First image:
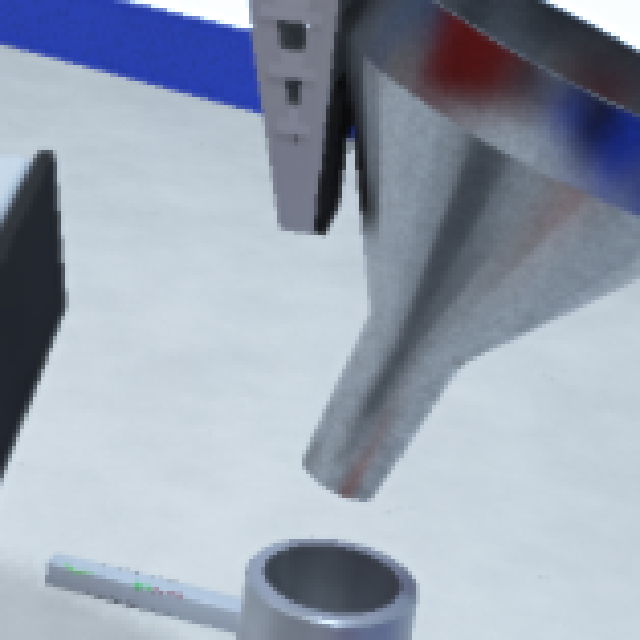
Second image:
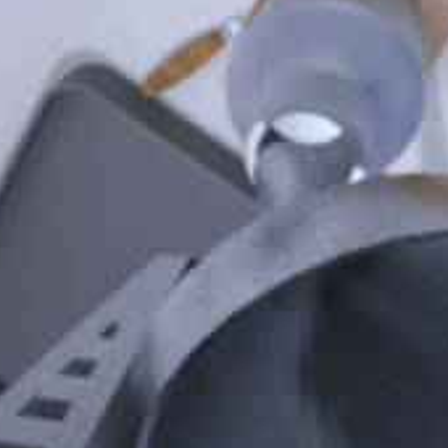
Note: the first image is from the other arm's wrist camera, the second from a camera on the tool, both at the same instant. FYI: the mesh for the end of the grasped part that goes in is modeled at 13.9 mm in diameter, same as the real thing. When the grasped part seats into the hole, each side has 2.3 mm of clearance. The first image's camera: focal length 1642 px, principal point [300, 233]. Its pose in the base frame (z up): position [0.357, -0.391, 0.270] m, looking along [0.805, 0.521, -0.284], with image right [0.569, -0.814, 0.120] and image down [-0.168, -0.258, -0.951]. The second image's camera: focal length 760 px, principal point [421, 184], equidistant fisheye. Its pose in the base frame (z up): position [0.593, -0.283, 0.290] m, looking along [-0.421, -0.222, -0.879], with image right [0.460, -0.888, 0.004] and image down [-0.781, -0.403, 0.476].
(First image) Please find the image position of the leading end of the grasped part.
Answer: [338, 475]
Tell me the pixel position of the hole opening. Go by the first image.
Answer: [332, 577]
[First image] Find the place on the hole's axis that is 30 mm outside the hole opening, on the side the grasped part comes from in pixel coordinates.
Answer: [361, 370]
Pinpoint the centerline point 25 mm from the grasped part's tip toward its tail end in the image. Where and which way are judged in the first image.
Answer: [425, 322]
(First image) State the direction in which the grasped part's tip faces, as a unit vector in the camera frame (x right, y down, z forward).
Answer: [-0.44, 0.84, 0.31]
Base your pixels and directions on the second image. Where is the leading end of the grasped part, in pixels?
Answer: [285, 170]
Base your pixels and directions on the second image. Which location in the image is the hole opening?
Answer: [304, 159]
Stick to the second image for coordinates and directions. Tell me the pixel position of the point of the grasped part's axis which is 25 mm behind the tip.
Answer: [318, 249]
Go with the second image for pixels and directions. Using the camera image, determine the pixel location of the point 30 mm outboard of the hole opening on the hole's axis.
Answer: [279, 248]
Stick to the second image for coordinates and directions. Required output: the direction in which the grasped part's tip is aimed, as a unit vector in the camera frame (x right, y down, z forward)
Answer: [-0.33, -0.46, 0.82]
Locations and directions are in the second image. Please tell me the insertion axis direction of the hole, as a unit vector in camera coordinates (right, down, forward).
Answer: [0.00, -0.48, 0.88]
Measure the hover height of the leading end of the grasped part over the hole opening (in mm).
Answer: 12.8
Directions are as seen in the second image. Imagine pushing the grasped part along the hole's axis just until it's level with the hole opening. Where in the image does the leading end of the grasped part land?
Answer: [296, 138]
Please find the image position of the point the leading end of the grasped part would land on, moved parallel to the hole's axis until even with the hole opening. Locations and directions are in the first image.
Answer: [326, 560]
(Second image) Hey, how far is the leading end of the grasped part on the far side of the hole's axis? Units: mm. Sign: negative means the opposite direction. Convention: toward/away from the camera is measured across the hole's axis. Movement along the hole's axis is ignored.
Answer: -3.7
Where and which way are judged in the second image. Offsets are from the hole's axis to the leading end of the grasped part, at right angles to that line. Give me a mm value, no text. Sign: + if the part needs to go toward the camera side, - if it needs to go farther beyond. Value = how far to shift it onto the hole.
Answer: -3.7
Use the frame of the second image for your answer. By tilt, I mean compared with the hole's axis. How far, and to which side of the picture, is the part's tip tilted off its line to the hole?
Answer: 18° to the left
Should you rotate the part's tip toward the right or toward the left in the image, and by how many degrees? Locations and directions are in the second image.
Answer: Toward the right, 18°
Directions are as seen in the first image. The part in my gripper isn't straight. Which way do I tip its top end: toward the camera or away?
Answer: Away from the camera.
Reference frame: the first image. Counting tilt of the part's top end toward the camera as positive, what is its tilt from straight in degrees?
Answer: 2°
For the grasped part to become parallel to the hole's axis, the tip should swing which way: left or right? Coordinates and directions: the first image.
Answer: Right
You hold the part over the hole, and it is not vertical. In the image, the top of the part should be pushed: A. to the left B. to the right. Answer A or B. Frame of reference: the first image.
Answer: A
